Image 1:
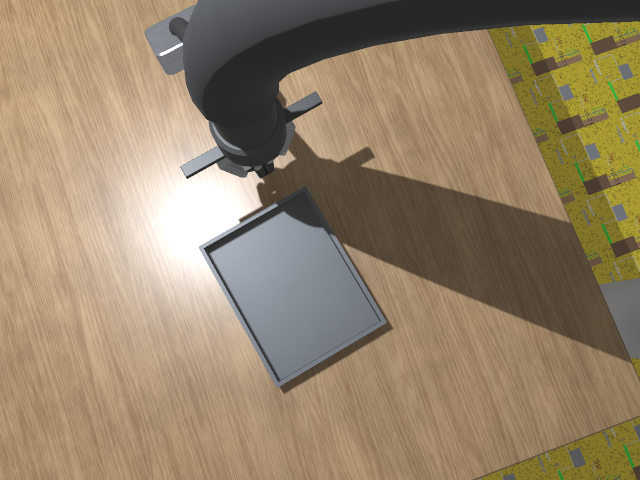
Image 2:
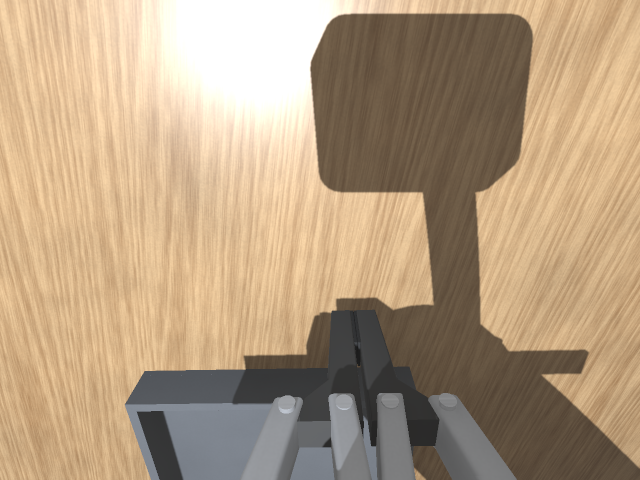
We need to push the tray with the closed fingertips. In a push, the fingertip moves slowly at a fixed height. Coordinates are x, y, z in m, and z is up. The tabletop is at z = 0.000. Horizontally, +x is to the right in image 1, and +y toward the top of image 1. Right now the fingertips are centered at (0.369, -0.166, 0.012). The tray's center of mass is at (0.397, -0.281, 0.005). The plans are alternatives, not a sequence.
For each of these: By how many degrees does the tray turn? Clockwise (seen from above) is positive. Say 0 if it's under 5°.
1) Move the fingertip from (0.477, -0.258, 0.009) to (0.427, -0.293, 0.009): 16
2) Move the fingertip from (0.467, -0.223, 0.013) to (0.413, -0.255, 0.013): -6
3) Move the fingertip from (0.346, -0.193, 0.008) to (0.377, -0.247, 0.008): 0
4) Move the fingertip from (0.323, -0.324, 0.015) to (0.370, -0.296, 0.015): 0
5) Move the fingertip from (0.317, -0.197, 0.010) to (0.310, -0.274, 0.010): -18
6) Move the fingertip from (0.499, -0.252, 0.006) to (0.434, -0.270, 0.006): 0
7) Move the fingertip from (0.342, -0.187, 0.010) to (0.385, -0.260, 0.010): 0
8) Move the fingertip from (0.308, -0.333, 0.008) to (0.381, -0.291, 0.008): 0
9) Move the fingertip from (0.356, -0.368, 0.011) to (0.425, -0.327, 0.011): -31
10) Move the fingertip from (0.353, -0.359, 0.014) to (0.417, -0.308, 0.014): -27
